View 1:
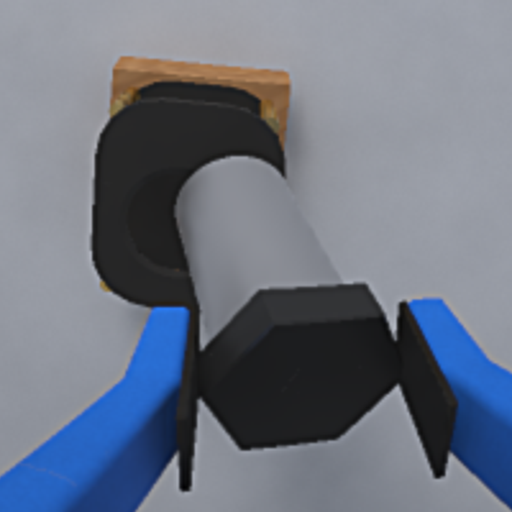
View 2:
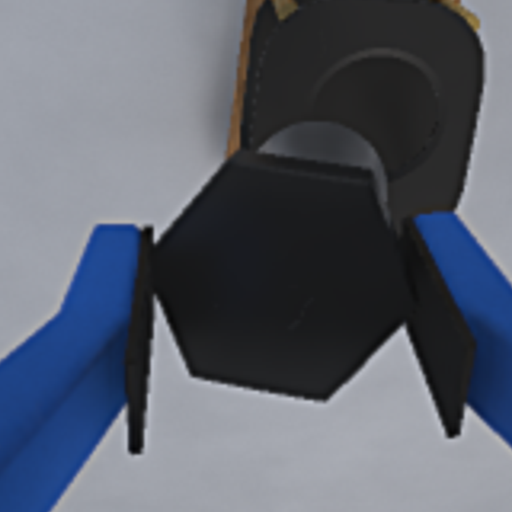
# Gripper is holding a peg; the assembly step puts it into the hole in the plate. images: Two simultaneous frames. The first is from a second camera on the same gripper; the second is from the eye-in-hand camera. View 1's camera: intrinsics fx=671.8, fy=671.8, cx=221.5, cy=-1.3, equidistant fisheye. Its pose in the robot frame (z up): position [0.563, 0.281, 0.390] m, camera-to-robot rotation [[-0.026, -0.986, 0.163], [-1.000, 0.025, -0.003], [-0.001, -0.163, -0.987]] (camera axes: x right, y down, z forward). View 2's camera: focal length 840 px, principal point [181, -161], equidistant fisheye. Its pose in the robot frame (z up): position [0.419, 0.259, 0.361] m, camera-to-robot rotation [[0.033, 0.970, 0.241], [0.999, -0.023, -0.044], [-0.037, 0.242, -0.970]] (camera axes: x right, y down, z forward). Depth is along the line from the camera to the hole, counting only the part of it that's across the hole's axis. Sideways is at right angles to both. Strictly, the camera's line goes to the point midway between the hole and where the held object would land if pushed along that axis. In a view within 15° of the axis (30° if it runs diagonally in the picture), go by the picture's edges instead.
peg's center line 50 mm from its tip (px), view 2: [291, 253]
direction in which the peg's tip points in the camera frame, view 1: [-0.20, -0.26, 0.95]
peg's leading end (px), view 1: [233, 206]
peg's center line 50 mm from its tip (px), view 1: [284, 330]
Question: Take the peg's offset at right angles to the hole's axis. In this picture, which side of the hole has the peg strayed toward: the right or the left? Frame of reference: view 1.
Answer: It has strayed toward the right.
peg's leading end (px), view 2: [316, 188]
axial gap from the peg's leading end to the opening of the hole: 14.0 mm
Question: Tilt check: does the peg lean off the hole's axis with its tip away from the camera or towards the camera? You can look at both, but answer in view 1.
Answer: towards
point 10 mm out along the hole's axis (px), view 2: [384, 134]
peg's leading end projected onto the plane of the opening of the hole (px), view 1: [233, 190]
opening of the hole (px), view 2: [376, 118]
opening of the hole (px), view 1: [179, 224]
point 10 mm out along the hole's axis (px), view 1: [176, 237]
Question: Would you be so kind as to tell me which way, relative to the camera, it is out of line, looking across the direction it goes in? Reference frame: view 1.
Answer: Toward the camera
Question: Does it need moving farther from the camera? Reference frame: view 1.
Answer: Yes.
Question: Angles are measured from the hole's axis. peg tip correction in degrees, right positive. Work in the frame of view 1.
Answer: 14
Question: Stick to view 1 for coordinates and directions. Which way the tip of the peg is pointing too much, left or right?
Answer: It points too much to the left.
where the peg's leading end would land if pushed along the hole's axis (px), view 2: [308, 163]
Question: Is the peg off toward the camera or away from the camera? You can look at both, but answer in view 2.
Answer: away from the camera
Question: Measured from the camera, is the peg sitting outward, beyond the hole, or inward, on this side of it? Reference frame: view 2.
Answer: Outward
